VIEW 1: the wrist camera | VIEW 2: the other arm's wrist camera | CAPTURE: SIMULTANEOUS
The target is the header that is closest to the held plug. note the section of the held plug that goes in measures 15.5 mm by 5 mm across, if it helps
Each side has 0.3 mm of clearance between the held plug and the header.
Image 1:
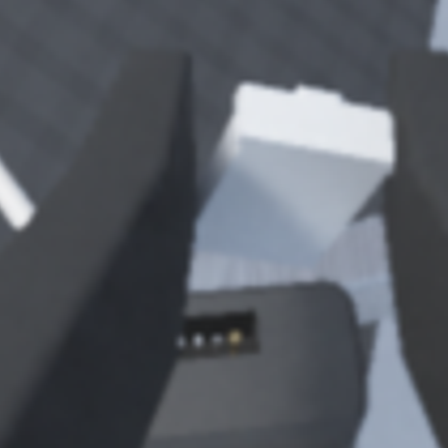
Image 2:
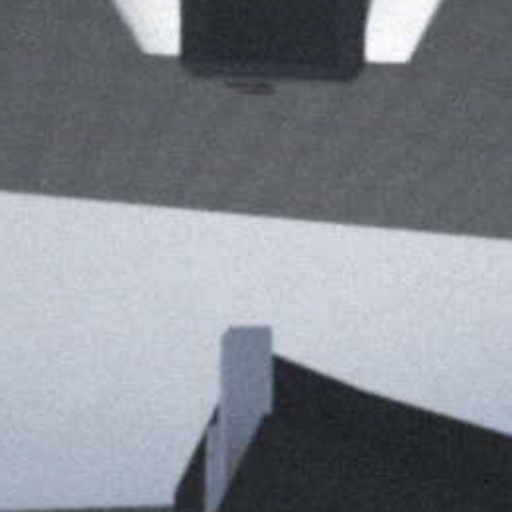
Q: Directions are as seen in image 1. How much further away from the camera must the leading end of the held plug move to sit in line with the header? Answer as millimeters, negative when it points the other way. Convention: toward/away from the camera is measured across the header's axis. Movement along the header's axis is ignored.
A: -0.7
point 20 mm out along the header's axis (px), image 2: (248, 251)

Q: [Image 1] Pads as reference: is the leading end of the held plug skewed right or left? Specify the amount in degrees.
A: left, 19 deg
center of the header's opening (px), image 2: (249, 85)
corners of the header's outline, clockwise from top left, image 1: (138, 319), (256, 309), (260, 353), (138, 364)
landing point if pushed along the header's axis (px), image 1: (239, 332)
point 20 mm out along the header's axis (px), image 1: (199, 274)
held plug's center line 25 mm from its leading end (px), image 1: (322, 125)

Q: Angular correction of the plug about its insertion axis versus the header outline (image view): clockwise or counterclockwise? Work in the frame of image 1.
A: counterclockwise
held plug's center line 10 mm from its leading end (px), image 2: (243, 414)

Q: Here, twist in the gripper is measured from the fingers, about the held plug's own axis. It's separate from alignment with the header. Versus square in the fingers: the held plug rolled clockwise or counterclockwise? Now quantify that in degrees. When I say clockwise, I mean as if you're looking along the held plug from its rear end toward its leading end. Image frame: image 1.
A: 0 deg
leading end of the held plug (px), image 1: (248, 238)
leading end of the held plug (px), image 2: (245, 330)
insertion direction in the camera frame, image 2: [0.03, -0.99, -0.15]
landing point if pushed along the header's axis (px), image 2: (247, 84)

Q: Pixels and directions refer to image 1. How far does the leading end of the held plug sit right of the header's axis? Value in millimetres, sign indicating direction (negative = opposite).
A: 5.5

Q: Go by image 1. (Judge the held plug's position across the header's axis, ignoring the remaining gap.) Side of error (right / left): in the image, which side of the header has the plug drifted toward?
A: Right
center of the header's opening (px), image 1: (198, 336)

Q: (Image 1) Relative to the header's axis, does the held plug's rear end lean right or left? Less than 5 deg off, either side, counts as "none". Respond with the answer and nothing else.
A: right

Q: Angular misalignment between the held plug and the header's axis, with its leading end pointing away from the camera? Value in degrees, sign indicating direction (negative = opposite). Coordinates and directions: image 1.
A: -2
